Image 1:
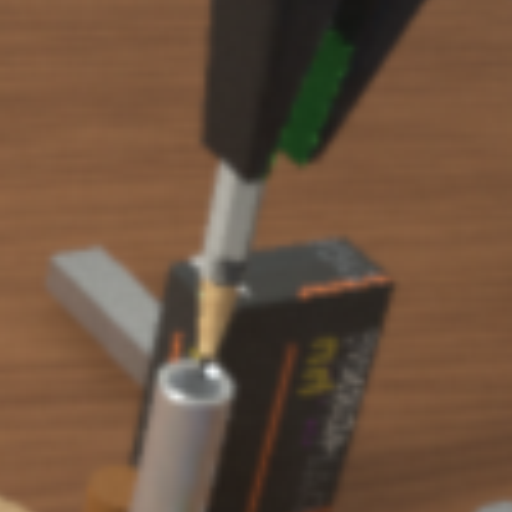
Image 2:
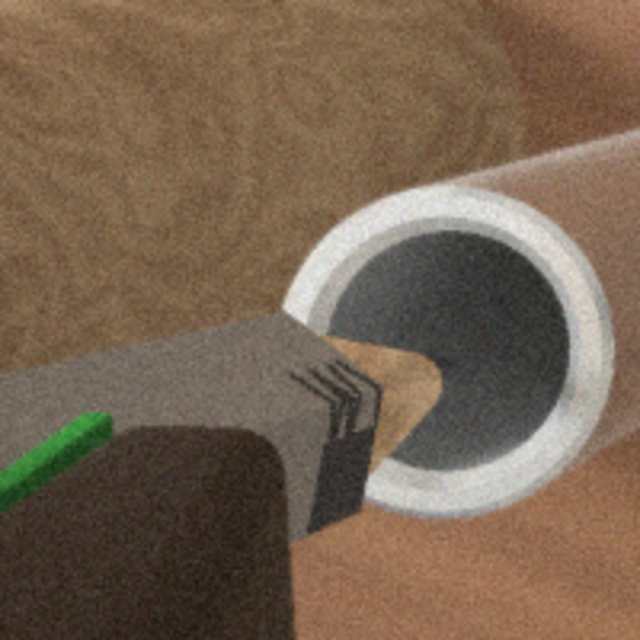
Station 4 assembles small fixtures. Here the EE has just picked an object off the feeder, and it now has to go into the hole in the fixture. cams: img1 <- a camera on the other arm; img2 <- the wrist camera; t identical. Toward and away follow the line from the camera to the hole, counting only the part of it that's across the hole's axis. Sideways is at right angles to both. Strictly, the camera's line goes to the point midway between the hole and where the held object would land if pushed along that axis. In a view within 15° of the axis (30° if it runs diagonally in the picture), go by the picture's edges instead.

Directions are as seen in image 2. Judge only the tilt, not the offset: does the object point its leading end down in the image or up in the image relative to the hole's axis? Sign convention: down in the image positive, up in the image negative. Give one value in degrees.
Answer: 2
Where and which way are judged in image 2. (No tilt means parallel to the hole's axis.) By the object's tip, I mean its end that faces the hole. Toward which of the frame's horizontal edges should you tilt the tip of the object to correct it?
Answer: Toward the top edge
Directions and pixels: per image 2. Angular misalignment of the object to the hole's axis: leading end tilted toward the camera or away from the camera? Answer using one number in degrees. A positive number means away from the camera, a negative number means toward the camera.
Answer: 5
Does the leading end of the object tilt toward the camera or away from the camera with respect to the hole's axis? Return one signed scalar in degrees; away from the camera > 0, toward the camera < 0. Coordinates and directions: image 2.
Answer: 5
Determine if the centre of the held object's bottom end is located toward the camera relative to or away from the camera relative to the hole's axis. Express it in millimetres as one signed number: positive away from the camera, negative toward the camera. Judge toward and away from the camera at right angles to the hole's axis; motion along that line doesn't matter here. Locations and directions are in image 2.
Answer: -0.3
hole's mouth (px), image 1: (196, 381)
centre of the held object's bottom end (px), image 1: (202, 377)
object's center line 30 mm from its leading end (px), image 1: (231, 233)
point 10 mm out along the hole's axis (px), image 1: (205, 337)
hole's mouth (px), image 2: (442, 353)
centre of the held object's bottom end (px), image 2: (448, 371)
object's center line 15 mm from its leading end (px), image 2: (324, 414)
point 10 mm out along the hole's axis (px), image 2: (347, 394)
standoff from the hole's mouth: 1.1 mm
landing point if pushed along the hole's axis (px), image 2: (457, 367)
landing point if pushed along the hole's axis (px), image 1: (201, 381)
